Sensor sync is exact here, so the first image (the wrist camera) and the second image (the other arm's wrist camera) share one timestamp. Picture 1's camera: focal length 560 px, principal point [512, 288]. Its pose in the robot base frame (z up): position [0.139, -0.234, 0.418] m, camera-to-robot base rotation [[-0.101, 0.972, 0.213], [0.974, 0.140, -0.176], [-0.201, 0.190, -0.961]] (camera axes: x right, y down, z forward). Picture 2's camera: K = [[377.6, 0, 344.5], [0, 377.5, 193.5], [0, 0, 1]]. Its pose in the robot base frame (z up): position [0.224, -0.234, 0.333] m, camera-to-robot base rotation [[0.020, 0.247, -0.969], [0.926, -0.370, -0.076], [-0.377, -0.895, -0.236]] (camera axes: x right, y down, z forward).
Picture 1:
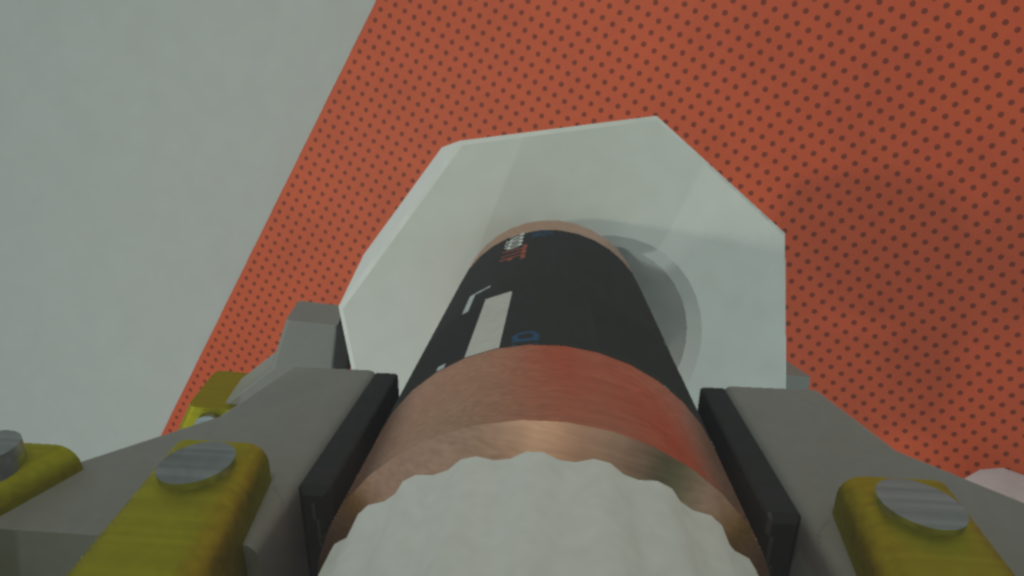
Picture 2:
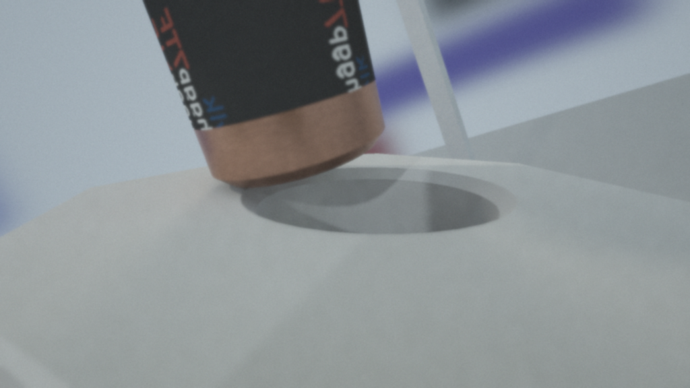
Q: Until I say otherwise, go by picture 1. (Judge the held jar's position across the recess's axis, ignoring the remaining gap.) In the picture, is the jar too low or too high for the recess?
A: It's too high in the picture.
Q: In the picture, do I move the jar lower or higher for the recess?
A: Move it lower in the picture.
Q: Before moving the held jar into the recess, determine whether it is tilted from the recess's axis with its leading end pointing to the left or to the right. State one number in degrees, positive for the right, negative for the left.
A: 14.3
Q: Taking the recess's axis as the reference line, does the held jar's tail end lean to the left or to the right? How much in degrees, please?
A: Left, 14.3°
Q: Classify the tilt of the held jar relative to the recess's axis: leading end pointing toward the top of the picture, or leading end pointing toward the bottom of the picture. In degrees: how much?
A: Up, 4.9°
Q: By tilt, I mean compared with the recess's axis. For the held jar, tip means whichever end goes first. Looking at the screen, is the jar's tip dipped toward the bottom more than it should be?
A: No
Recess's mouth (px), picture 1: [600, 343]
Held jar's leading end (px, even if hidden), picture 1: [549, 304]
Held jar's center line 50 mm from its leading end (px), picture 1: [542, 503]
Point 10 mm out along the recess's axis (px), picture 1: [620, 362]
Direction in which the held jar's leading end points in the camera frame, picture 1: [0.07, -0.31, 0.95]
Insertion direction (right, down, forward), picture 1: [-0.17, -0.22, 0.96]
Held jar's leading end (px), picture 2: [302, 157]
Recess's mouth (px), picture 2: [375, 189]
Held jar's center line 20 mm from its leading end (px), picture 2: [264, 32]
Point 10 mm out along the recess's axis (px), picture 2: [375, 122]
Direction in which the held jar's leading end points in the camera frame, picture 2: [0.24, 0.91, 0.34]
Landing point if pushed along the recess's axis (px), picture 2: [303, 180]
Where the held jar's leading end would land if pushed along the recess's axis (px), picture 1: [543, 298]
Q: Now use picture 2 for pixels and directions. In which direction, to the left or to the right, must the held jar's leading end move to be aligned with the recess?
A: Right
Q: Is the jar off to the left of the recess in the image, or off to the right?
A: It's off to the left.
